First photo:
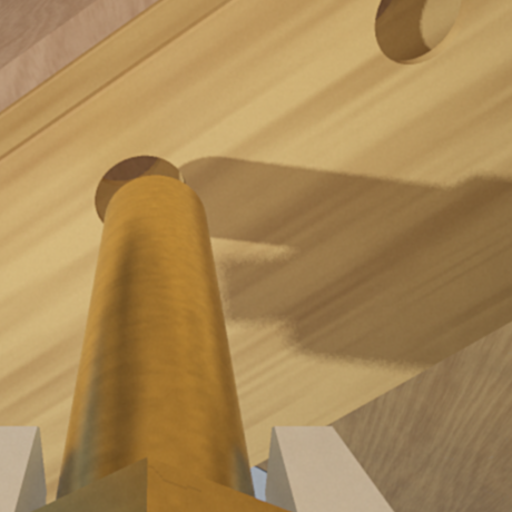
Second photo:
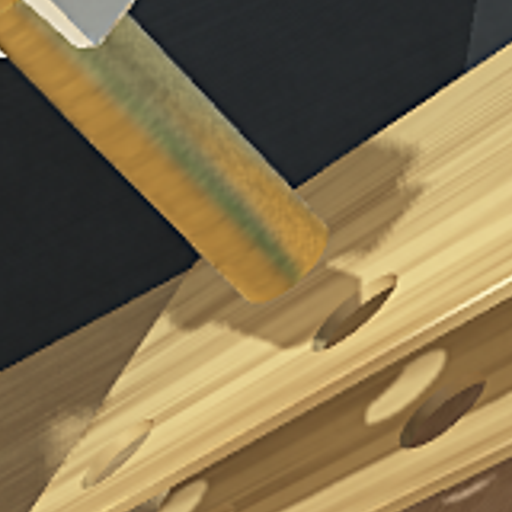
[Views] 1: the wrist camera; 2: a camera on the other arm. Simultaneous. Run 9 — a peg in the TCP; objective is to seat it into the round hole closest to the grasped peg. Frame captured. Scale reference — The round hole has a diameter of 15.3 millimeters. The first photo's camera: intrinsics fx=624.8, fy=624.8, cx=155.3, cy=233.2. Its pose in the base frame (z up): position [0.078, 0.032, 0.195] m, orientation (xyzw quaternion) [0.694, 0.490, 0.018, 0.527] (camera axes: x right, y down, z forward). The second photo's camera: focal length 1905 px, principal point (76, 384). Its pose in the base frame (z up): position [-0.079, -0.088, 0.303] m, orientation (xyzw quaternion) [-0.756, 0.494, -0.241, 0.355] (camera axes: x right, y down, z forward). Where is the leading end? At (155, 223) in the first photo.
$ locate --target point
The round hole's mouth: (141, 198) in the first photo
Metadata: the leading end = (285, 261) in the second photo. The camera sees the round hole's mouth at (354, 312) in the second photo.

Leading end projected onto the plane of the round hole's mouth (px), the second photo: (342, 324)
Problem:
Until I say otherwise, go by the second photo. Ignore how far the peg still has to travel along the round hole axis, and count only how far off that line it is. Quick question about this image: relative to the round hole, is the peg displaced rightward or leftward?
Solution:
It's displaced leftward.
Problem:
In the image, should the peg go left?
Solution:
No
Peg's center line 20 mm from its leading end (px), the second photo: (189, 162)
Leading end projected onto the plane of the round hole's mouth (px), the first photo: (141, 184)
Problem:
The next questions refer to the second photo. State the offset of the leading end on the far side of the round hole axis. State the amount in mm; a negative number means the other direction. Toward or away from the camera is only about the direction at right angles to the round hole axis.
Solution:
-1.0
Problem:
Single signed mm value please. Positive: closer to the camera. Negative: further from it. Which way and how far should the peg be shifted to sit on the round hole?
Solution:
-1.0
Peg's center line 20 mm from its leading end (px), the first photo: (155, 297)
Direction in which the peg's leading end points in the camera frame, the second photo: [0.67, 0.62, 0.40]
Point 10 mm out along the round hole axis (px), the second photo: (306, 259)
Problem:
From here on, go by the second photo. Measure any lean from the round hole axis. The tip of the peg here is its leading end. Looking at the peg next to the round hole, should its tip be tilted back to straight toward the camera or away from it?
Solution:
Its tip should be tilted back toward the camera.
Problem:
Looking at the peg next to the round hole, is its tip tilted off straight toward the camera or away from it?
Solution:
Its tip is tilted off away from the camera.
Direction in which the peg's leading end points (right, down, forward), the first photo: [0.00, -0.44, 0.90]
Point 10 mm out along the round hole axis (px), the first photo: (153, 230)
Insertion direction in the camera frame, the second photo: [0.68, 0.71, 0.20]
